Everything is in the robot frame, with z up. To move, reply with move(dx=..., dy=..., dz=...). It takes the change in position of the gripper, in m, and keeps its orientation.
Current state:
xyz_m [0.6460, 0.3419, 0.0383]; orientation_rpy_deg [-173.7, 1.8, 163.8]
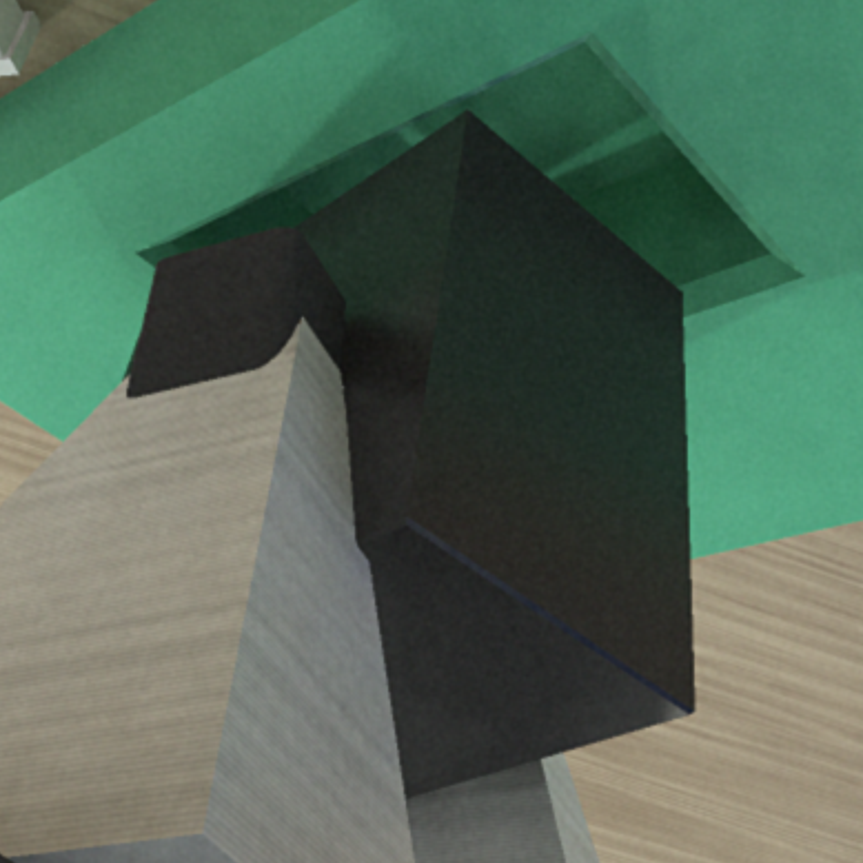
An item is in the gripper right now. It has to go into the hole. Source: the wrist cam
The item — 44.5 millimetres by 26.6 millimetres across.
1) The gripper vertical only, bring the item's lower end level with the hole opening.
move(dx=0.0000, dy=0.0000, dz=-0.0030)

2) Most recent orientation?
[-173.7, 1.8, 163.8]

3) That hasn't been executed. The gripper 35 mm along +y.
move(dx=0.0000, dy=0.0350, dz=0.0000)
